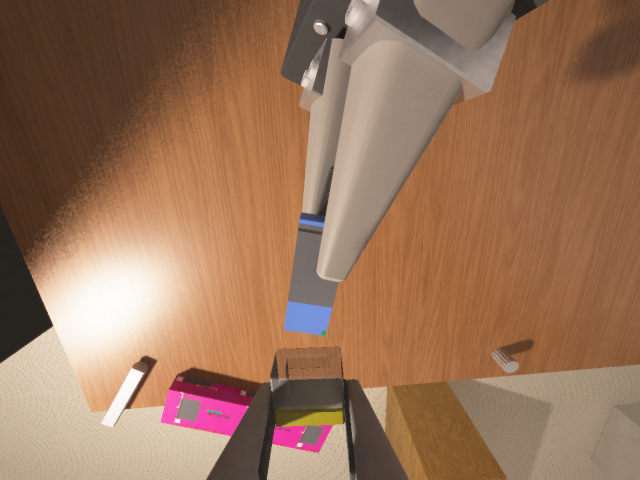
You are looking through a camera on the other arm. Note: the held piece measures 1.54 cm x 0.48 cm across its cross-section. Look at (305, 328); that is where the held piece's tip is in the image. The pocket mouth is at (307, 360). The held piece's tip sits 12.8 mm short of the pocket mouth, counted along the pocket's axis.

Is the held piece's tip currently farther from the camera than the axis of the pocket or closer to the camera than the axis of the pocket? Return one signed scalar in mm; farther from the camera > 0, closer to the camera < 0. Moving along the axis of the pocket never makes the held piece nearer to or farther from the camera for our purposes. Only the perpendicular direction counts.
2
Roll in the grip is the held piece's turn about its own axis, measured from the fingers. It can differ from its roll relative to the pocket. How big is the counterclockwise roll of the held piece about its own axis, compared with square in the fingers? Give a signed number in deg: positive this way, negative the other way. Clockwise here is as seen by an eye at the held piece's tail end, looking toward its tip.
-19
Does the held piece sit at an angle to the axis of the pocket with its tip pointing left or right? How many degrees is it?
11° left
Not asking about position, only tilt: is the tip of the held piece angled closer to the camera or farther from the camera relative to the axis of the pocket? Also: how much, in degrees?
14° farther
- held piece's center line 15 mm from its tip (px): (311, 297)
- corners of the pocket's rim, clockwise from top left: (287, 356), (328, 354), (328, 365), (285, 367)
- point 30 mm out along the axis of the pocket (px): (302, 289)
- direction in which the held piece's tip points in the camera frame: [-0.16, 0.87, 0.47]
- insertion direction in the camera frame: [0.05, 0.96, 0.28]
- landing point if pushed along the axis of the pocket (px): (307, 357)
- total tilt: 17°
